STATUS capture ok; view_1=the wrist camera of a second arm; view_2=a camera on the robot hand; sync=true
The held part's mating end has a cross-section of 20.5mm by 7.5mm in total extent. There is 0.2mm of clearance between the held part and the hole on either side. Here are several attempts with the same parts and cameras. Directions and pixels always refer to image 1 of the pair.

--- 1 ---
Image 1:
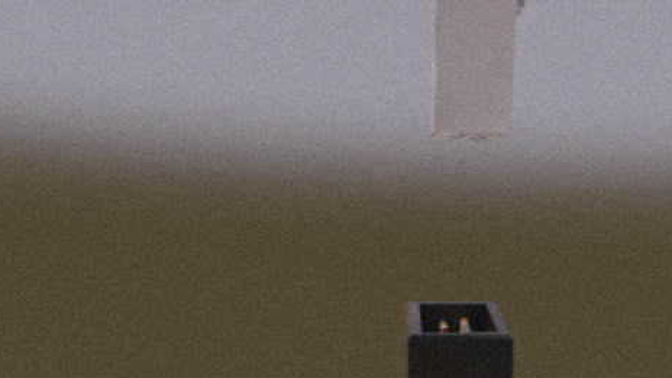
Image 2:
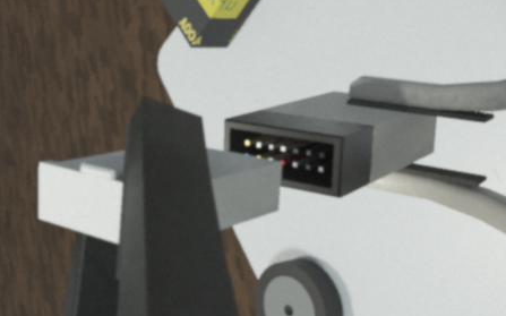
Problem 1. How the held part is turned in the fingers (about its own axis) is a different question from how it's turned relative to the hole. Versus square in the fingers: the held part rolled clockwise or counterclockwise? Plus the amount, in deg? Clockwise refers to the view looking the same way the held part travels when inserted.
Counterclockwise, 31°
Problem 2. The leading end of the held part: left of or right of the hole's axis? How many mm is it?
Right, 1 mm
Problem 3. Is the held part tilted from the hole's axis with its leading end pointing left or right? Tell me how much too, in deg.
Left, 2°
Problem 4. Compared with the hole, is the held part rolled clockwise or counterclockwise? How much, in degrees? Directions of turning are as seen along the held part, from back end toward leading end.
0°
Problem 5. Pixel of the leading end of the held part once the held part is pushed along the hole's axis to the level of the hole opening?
(465, 319)
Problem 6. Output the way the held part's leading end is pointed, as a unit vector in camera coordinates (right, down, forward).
[-0.04, 0.99, 0.16]

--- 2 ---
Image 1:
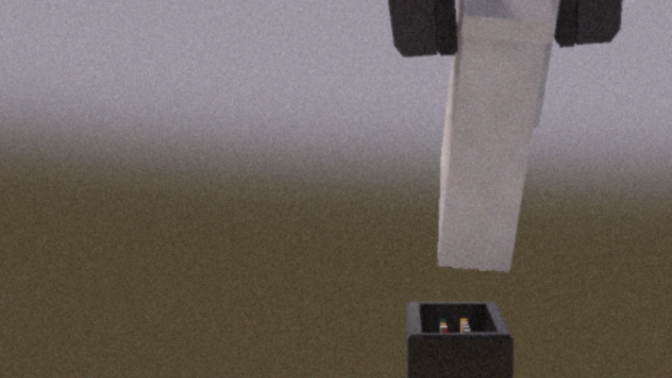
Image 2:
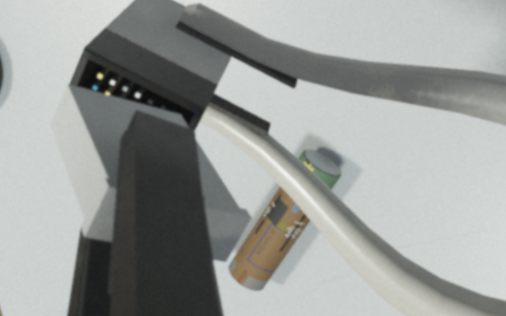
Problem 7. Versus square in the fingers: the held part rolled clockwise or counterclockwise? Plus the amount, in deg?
Clockwise, 4°
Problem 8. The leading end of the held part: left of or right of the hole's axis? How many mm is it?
Right, 2 mm
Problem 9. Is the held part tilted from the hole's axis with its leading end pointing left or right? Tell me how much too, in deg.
Left, 6°
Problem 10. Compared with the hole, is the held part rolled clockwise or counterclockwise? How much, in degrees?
Clockwise, 1°
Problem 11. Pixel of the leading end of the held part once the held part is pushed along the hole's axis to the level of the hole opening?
(472, 316)
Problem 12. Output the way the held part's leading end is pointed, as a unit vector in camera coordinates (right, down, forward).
[-0.08, 0.73, 0.68]
